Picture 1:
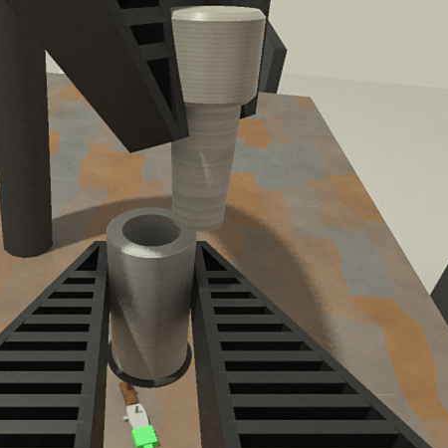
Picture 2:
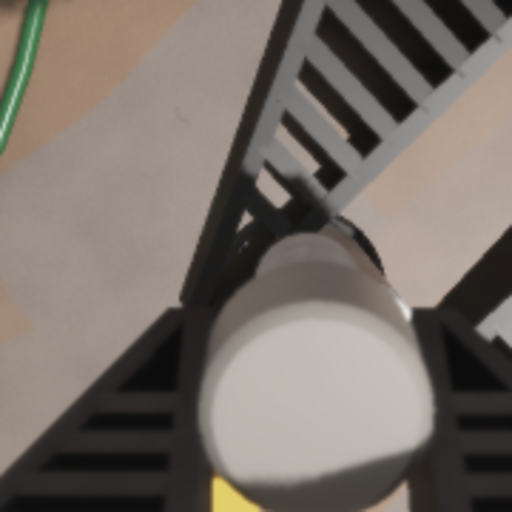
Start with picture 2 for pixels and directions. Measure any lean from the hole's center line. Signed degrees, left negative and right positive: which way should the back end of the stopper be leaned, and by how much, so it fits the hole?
+4°
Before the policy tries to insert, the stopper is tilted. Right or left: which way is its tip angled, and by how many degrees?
Right, 4 degrees
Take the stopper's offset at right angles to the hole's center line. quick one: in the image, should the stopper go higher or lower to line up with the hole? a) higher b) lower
b
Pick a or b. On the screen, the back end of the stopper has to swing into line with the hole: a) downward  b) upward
b
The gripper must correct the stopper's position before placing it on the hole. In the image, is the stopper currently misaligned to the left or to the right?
To the left
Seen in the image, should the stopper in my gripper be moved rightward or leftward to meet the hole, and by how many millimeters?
Rightward, 3 mm
